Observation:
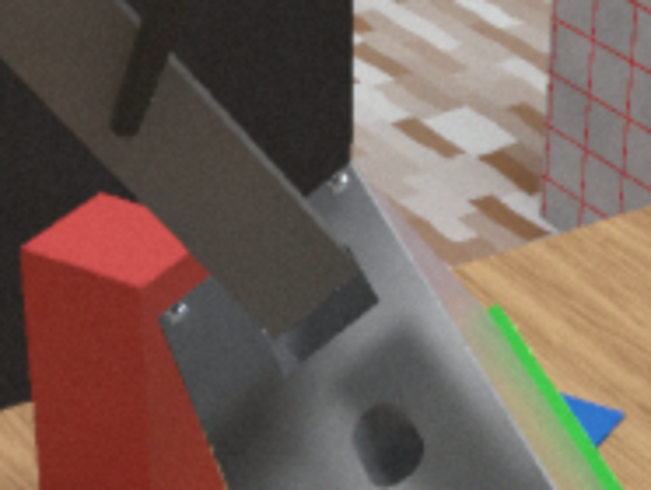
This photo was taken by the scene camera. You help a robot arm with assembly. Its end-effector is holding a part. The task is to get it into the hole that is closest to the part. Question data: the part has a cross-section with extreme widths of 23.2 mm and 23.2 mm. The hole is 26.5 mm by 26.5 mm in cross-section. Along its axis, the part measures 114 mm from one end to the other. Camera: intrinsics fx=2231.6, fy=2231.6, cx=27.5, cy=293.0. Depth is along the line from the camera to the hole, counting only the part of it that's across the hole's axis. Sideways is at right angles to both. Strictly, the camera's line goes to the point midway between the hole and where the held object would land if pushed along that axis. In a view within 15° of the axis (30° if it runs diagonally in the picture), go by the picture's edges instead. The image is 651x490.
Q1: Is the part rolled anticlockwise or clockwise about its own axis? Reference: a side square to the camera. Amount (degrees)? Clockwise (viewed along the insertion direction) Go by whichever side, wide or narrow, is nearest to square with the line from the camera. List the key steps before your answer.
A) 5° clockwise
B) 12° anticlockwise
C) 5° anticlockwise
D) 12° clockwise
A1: Across its tip, its midline runs from [264, 315] to [342, 250]
Square to the camera, that would run from [266, 317] to [340, 248]
So it's rolled about 5° clockwise
Final answer: A
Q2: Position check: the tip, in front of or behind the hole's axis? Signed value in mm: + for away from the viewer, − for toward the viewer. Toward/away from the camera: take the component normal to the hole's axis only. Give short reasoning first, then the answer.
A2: Tip at [303, 283], hole at [316, 308]
Gap along the axis ≈ 16.4 mm
Pushed straight in, it lands at [347, 329]
Its miss has a component of 36.6 px toward the viewer
Scale that way ≈ 2.57 px/mm
Offset = 36.6 / 2.57 = 14.2 mm
Final answer: -14.2
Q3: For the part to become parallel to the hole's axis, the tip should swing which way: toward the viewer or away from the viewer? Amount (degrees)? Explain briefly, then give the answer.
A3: If it were straight, the part would be seen about 57° from end-on
It's seen about 59° from end-on
Its rear end leans 59 - 57 = 2° away from the viewer, so its tip points toward the viewer
Final answer: Away, 2°
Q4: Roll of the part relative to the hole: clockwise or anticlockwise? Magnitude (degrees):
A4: Anticlockwise, 3°
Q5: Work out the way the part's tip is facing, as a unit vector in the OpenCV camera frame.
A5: [0.64, 0.63, 0.44]
